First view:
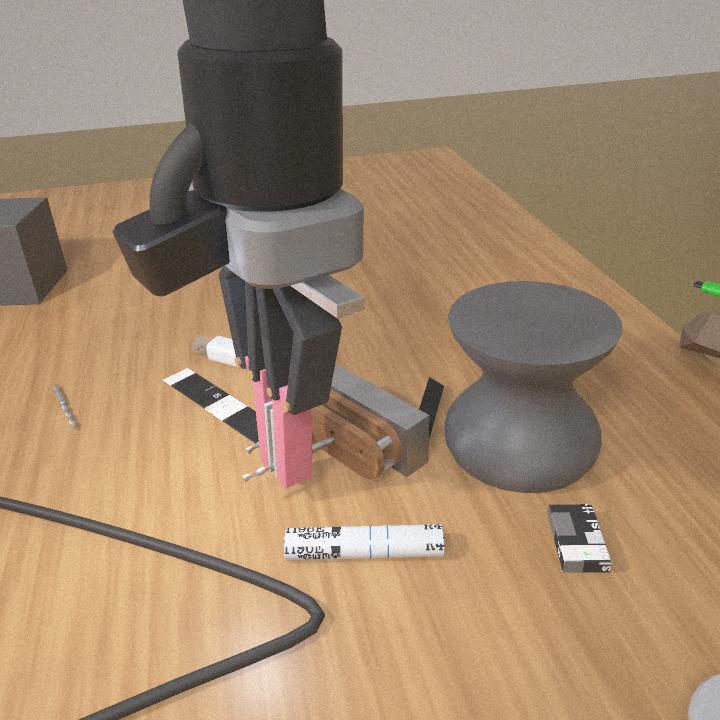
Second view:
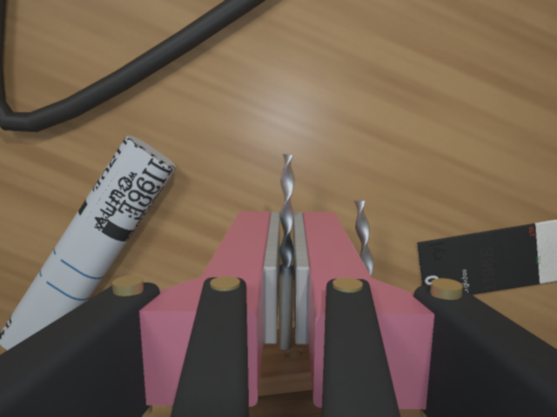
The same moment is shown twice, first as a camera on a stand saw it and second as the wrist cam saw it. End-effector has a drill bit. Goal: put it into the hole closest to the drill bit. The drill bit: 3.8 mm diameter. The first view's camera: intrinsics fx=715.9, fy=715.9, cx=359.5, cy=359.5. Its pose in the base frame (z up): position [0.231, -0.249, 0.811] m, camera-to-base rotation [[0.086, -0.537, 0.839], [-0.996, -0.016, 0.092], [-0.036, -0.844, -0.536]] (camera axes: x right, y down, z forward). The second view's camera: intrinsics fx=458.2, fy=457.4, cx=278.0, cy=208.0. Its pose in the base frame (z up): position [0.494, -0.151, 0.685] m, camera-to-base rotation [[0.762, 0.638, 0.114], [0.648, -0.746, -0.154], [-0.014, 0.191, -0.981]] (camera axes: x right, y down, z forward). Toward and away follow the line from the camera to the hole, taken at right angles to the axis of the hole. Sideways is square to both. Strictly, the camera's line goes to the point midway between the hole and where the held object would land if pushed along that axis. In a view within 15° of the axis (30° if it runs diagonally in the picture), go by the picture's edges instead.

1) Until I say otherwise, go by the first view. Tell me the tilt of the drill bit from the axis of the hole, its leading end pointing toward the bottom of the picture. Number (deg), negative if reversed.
7
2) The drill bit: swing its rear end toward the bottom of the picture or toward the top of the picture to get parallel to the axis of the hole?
Down
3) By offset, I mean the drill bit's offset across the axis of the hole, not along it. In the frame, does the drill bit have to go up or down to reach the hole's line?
It has to go up in the frame.
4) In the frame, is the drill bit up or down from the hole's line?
It's down from the line in the frame.
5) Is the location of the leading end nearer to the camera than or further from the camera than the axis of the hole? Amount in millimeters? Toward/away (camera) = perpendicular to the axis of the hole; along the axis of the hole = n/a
1 mm nearer
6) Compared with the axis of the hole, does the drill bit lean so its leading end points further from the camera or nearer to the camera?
Nearer
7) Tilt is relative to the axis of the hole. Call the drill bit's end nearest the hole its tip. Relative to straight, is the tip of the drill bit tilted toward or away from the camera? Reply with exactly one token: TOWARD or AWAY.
TOWARD
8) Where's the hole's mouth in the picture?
(333, 435)
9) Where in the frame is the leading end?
(333, 439)
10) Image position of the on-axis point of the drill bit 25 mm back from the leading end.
(293, 456)
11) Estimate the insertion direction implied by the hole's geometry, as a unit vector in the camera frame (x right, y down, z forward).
[0.72, -0.39, 0.57]
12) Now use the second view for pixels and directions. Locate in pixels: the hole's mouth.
(293, 352)
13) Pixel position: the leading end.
(285, 347)
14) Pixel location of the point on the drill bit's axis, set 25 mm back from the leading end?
(286, 263)
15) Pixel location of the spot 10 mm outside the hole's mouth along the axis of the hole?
(288, 320)
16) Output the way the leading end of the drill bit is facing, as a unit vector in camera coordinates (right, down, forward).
[-0.01, 0.98, 0.20]
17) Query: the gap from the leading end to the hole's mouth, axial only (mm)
2
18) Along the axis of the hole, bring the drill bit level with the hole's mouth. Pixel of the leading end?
(286, 353)
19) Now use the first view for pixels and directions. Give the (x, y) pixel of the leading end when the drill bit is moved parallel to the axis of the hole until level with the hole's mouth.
(335, 437)
